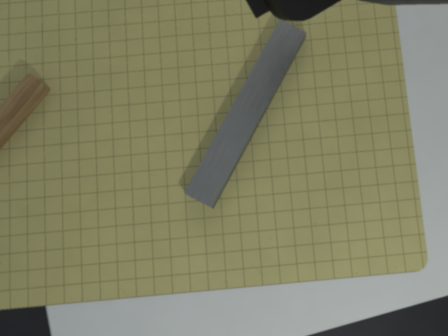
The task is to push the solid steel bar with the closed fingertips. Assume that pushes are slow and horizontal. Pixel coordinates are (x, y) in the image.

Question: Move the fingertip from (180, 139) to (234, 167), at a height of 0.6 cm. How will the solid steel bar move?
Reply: It slides, and turns counterclockwise by about 20° (seen from above).
